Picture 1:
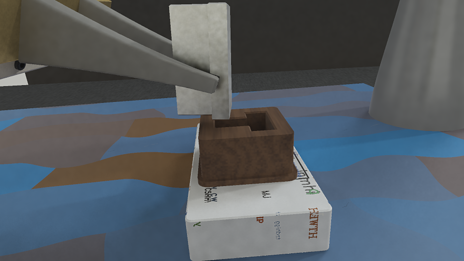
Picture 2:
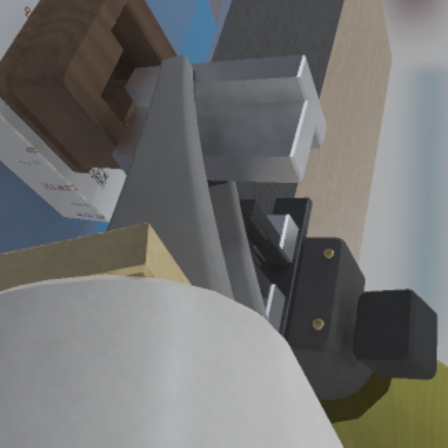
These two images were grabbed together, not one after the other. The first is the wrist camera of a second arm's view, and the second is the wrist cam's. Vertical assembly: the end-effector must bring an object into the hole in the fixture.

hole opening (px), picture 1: [242, 121]
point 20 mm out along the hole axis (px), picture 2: [193, 70]
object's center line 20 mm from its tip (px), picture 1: [203, 70]
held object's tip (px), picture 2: [136, 131]
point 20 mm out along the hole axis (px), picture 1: [240, 81]

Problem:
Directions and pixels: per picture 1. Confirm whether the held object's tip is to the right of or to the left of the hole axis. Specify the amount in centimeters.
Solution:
1.8 cm left

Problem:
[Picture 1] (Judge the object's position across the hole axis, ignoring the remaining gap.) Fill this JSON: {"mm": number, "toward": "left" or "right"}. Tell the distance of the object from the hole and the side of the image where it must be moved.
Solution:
{"mm": 18, "toward": "right"}

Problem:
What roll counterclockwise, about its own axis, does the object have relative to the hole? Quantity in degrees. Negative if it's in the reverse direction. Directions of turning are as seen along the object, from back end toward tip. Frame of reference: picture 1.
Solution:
-6.1

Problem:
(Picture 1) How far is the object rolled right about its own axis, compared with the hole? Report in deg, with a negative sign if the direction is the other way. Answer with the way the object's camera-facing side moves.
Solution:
-6.1
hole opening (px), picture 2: [132, 72]

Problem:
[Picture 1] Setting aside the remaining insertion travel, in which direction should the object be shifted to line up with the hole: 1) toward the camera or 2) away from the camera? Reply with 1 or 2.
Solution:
2

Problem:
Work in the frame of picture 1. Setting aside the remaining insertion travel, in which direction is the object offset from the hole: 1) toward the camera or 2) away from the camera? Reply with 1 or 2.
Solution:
1
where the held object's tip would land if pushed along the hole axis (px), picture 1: [206, 126]

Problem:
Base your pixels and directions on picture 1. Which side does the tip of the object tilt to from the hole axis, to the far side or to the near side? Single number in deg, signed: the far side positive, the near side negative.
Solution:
-1.2

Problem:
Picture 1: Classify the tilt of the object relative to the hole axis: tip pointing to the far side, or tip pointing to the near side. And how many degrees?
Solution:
1.2° to the near side
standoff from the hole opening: 0.7 cm
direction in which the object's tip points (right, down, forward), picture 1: [0.02, 0.94, 0.34]
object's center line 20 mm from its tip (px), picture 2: [201, 130]
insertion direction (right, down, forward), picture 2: [-0.88, -0.01, 0.47]
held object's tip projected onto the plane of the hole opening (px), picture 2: [115, 130]
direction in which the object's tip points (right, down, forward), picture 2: [-0.88, 0.02, 0.47]

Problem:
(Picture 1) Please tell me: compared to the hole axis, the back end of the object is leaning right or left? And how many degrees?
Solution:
1.8° right

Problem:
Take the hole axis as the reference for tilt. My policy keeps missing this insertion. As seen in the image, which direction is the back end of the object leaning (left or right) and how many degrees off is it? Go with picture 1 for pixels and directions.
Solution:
Right, 1.8 degrees
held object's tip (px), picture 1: [205, 112]

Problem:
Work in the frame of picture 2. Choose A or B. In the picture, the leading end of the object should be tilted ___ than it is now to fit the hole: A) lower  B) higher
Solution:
B

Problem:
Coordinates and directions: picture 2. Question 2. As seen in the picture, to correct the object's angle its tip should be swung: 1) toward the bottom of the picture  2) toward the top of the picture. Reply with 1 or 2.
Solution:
2
